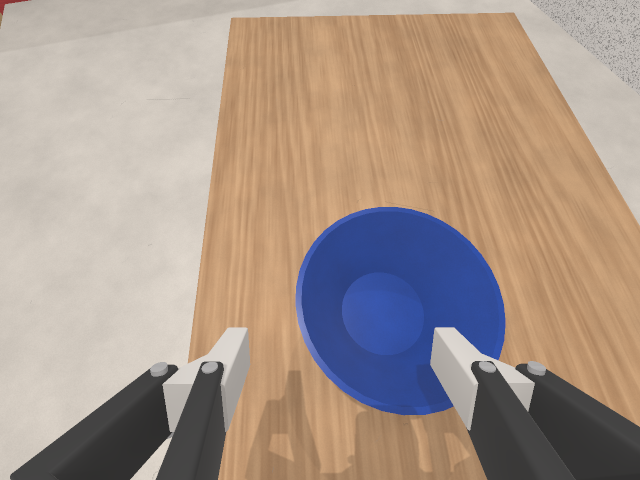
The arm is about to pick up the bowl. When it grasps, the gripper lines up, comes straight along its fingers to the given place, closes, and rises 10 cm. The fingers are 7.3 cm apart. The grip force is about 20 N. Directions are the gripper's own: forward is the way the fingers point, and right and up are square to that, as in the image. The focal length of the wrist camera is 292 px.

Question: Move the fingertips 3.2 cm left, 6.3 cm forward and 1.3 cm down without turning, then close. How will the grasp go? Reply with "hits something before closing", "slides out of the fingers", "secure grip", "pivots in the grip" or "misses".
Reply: pivots in the grip

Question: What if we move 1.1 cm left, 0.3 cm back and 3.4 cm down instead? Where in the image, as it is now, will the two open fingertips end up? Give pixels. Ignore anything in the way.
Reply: (225, 422) and (400, 421)

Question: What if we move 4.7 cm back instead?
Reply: (206, 465) and (505, 463)

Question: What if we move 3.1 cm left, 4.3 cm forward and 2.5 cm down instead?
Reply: (213, 338) and (343, 338)

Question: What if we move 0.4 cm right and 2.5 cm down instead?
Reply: (261, 398) and (435, 397)
